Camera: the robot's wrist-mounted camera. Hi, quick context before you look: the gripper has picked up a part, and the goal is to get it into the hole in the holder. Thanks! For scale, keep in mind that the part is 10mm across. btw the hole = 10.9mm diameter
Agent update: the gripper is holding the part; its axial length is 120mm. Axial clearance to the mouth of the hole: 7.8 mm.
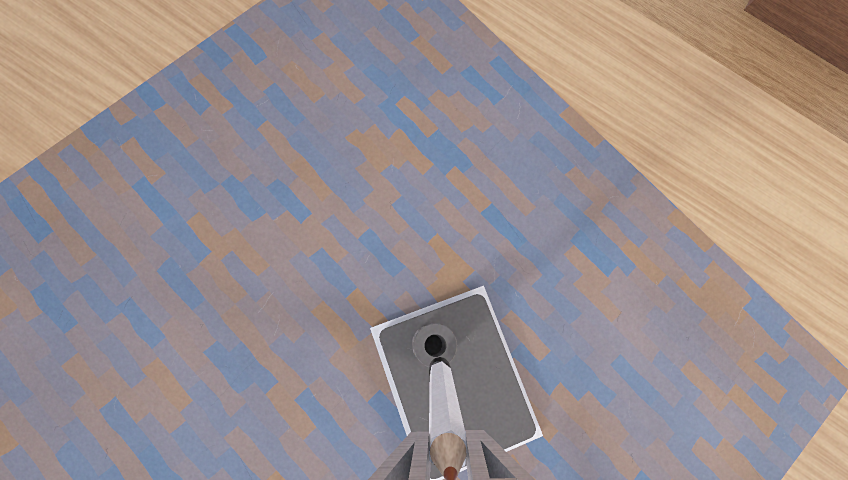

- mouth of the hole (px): (435, 345)
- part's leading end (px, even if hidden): (439, 367)
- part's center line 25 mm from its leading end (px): (440, 379)
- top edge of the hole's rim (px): (435, 334)
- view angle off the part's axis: 11°
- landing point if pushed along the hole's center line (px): (438, 366)

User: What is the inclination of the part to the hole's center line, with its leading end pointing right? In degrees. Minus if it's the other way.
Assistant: 4

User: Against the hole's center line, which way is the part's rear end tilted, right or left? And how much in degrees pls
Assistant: 4° left

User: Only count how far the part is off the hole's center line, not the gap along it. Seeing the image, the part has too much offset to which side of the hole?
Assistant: The right

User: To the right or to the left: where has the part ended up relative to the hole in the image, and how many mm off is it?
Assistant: To the right, 1.4 mm

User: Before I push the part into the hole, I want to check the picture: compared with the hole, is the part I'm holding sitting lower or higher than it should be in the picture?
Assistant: lower

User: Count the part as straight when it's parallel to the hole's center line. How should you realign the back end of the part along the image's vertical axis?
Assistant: Tilt it up
